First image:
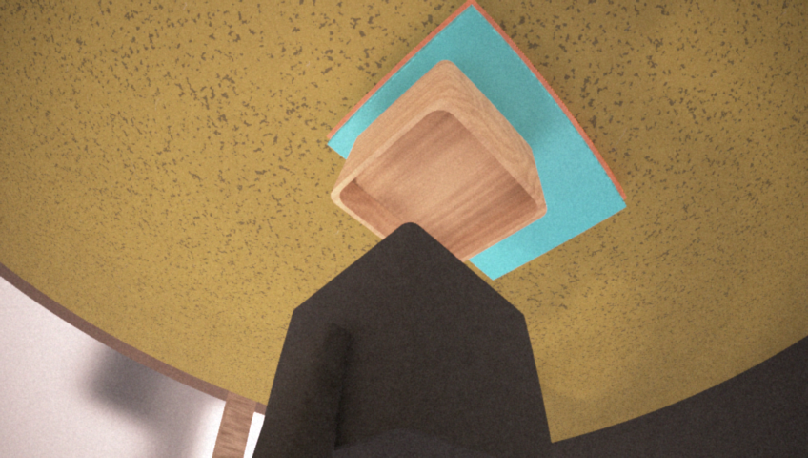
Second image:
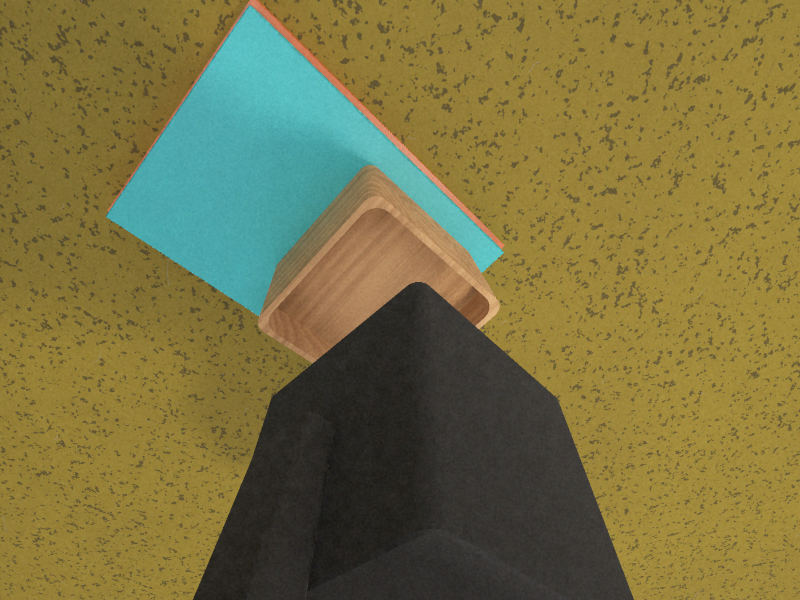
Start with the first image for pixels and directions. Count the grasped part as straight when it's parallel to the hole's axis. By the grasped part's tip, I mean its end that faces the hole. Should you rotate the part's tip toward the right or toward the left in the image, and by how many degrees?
Toward the right, 6°

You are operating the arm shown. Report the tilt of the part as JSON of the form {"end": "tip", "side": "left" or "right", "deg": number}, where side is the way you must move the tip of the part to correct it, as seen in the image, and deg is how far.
{"end": "tip", "side": "right", "deg": 6}

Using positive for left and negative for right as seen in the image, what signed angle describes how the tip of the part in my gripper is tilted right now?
6°

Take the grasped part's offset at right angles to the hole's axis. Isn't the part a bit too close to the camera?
No

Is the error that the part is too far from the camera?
Yes

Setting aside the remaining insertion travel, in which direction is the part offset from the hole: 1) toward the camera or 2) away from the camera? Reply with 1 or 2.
2

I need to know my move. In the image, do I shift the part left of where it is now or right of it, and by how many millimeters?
Right of it, 3.7 mm

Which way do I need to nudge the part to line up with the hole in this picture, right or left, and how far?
Right, 3.7 mm

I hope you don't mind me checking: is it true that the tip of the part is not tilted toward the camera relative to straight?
Yes

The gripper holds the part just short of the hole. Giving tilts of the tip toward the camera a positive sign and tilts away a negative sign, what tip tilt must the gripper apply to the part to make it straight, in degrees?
+6°
